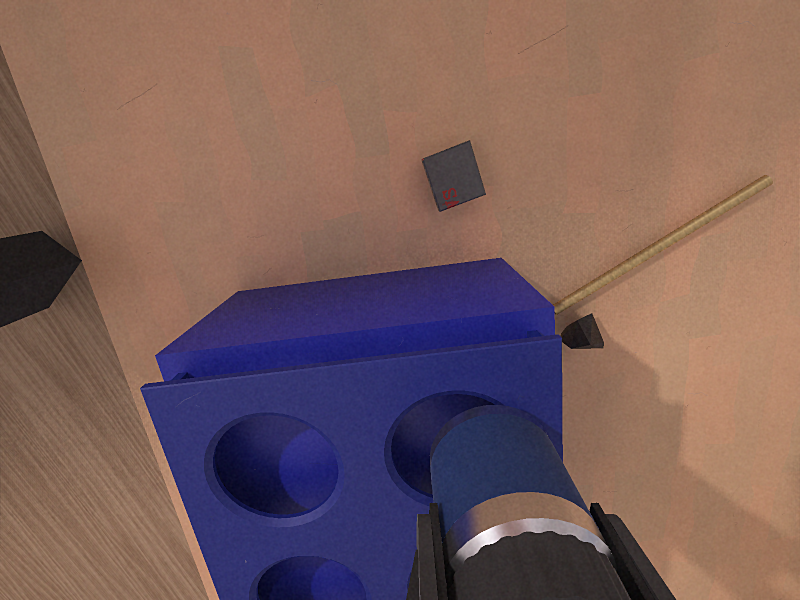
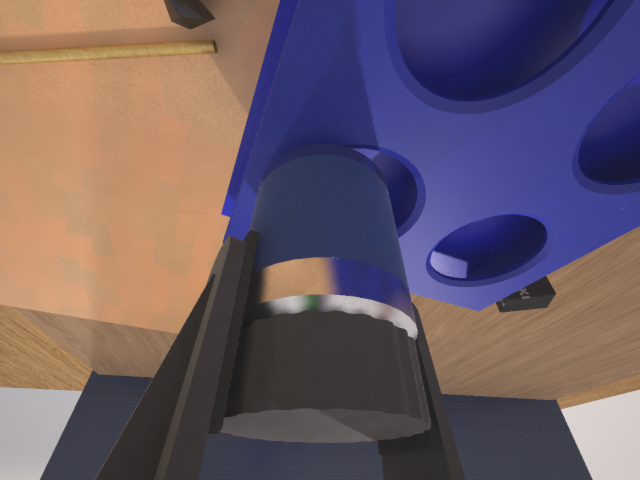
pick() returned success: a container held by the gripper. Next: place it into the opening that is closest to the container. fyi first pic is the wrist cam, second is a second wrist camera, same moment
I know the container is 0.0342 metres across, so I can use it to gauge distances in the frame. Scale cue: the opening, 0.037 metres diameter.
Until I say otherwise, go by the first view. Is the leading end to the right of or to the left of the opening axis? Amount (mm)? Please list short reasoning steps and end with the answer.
Leading end at [488, 452], opening at [455, 453]
Gap along the axis ≈ 0.2 mm
Pushed straight in, it lands at [488, 452]
Its miss has a component of 32.6 px to the right
Scale that way ≈ 3.49 px/mm
Offset = 32.6 / 3.49 = 9.3 mm
Answer: Right, 9.3 mm
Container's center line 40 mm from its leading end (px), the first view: [528, 584]
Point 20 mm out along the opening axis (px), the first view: [465, 506]
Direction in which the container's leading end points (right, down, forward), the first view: [0.00, -0.32, 0.95]
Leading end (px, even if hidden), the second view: [323, 195]
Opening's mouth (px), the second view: [351, 208]
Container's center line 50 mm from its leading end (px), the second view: [322, 399]
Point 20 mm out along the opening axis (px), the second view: [356, 265]
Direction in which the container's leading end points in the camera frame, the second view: [0.00, -0.77, 0.64]
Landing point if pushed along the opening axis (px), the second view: [323, 195]
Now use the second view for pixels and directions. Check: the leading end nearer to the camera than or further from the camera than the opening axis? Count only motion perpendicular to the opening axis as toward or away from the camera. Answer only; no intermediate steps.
Nearer
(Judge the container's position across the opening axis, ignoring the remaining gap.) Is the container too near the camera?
Yes
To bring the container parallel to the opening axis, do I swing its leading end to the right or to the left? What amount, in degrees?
0 degrees
